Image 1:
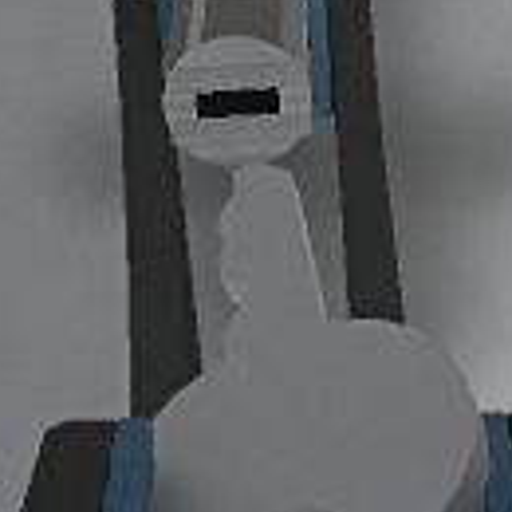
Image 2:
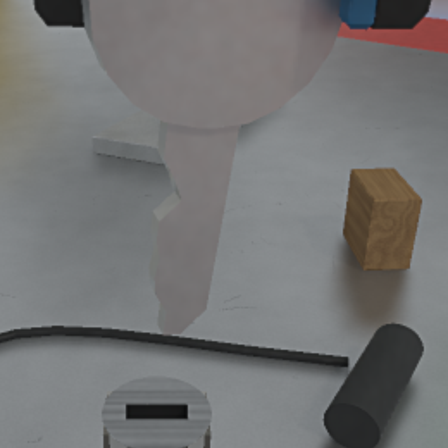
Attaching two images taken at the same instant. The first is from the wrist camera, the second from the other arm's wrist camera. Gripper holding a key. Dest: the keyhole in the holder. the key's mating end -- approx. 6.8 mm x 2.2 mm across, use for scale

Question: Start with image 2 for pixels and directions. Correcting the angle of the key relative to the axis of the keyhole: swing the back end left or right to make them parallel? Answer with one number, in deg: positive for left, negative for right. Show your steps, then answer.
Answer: Leading end at x=169, y=328
30 mm back along its center line: x=212, y=37
If it were straight, that would be at x=171, y=35
The difference has a component of 40.8 px right
At about 11.97 px/mm, that's 40.8 / 11.97 = 3.4 mm
Its back end leans asin(3.4 / 30) = 7° that way, so its leading end points left
Final answer: +7
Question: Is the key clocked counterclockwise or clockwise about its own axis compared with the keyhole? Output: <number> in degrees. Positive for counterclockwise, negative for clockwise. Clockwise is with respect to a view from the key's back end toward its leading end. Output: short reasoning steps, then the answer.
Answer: Across its leading end, its midline runs from x=160, y=329 to x=178, y=327
Matched to the keyhole, that would run from x=159, y=327 to x=178, y=329
So it's rolled about 16° counterclockwise
Final answer: +16
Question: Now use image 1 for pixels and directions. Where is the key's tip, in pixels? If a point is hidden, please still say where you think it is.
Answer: x=249, y=177
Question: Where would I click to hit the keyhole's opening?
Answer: x=237, y=102
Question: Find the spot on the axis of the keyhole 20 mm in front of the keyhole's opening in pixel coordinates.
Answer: x=228, y=232
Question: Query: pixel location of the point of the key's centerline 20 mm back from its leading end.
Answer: x=275, y=331
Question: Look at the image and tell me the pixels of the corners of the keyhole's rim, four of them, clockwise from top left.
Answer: x=194, y=92, x=278, y=86, x=280, y=113, x=197, y=119
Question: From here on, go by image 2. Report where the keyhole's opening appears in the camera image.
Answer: x=156, y=412
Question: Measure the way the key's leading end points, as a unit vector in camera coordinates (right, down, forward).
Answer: [-0.11, 0.85, 0.51]
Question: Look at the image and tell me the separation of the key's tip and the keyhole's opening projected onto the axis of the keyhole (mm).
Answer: 12.1
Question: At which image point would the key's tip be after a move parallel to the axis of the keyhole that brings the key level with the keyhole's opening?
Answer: x=168, y=413
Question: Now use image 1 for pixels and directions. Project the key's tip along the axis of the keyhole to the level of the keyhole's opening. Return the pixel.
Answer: x=253, y=104
